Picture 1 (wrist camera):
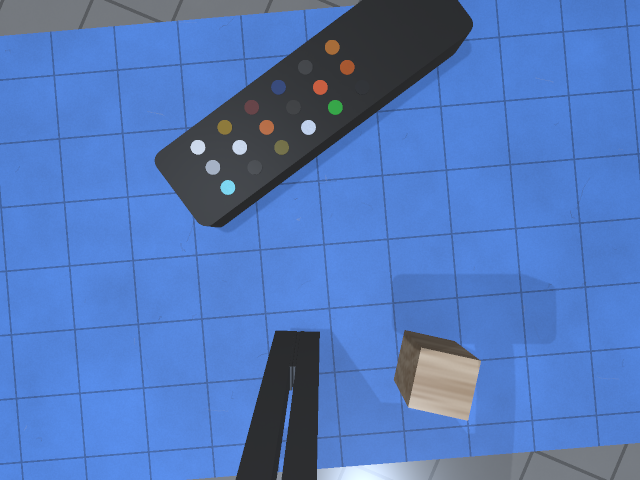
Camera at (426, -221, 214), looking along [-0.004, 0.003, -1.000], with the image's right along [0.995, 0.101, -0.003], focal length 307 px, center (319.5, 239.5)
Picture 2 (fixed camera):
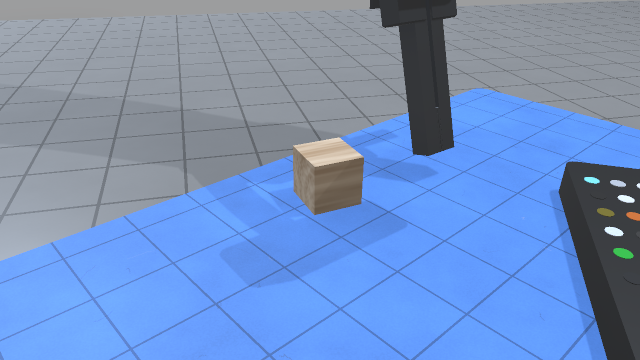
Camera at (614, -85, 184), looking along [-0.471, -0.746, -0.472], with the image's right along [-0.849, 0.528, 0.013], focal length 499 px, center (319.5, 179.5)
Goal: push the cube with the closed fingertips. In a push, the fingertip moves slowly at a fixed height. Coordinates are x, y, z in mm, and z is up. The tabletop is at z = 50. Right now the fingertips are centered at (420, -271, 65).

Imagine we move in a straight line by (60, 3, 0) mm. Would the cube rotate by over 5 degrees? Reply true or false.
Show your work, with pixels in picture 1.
The push goes from (297, 341) to (421, 348).
In picture 1, it goes mostly right.
The center of mass is at (433, 371).
The push's line passes above the center of mass.
Pushing right, above the center of mass, turns it clockwise.
Answer: true

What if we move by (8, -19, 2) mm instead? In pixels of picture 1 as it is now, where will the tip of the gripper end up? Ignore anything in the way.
(309, 384)

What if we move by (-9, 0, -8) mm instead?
(282, 334)

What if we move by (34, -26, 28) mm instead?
(370, 440)
